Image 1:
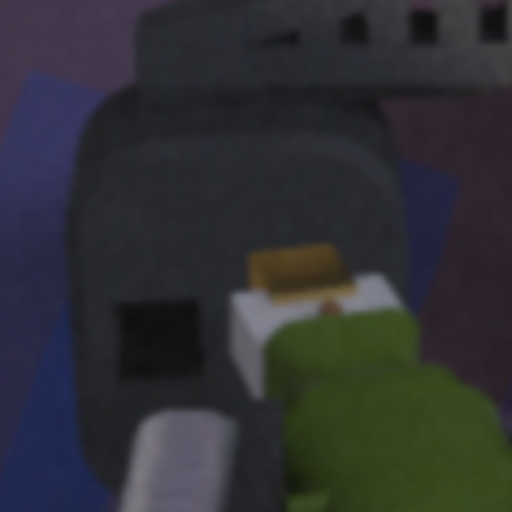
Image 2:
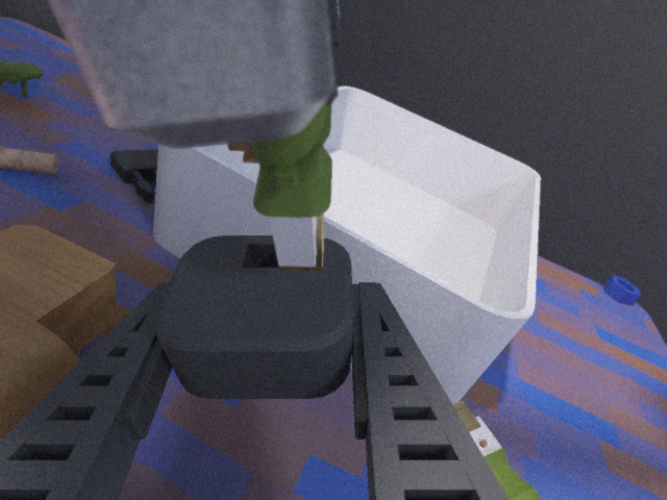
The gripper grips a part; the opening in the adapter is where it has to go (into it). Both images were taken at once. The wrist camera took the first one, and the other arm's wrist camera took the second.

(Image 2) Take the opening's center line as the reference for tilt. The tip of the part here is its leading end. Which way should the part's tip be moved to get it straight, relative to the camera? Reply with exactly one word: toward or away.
toward

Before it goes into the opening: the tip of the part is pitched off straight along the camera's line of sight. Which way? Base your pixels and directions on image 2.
Away from the lens

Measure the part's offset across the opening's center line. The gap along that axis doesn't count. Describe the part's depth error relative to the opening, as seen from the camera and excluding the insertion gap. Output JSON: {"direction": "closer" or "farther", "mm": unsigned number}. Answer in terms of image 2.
{"direction": "closer", "mm": 12.2}

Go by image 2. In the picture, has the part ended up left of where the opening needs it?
No

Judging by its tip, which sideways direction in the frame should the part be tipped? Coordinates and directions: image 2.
Left

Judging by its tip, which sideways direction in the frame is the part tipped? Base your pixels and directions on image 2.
Right
